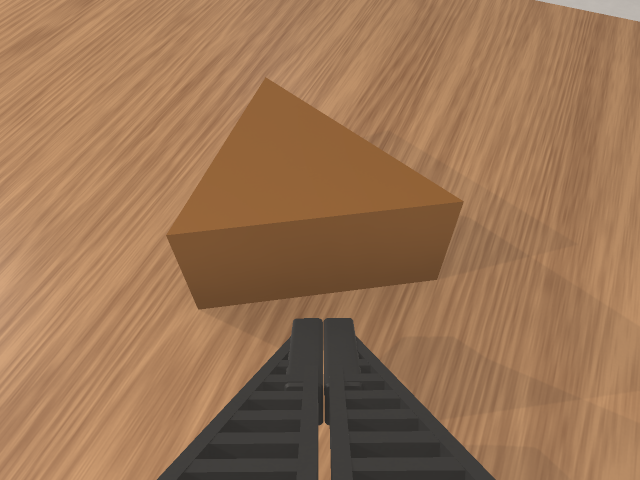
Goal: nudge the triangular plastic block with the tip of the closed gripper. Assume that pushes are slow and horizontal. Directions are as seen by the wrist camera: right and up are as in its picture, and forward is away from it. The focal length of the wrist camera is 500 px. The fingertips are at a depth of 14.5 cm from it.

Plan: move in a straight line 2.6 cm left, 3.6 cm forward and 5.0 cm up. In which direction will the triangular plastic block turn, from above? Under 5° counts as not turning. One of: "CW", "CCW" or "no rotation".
CW
